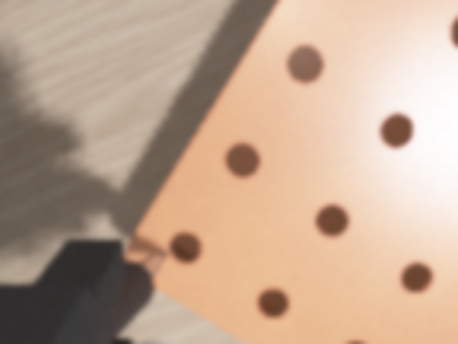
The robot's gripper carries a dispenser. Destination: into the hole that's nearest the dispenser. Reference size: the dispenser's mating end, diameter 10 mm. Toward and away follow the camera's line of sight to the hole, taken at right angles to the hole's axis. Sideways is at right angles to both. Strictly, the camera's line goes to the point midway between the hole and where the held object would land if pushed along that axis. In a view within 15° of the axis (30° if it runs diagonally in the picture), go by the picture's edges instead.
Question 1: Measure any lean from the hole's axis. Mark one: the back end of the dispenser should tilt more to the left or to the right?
right

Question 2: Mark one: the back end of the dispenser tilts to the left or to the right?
left

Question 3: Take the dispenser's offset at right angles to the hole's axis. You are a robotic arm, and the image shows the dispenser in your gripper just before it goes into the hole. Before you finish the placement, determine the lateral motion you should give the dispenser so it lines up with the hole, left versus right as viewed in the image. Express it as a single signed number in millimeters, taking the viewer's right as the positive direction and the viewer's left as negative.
+5.1 mm

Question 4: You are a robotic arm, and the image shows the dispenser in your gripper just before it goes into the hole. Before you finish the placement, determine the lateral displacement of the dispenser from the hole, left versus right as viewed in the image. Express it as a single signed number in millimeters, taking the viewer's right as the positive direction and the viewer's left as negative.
-5.1 mm

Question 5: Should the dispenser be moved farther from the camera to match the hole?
No
